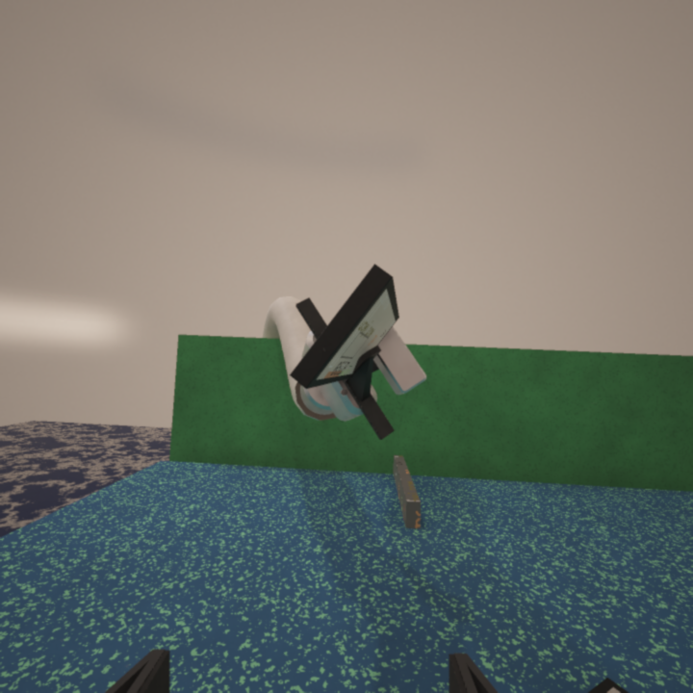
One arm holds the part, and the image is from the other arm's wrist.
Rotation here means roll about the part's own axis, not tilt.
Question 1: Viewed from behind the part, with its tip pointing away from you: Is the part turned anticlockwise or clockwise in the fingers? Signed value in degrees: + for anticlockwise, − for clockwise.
-18.6

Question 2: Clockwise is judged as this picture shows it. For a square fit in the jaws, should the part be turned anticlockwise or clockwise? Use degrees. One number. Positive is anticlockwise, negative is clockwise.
-18.6

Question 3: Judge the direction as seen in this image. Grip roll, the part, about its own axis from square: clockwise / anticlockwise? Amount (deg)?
Anticlockwise, 18.6°
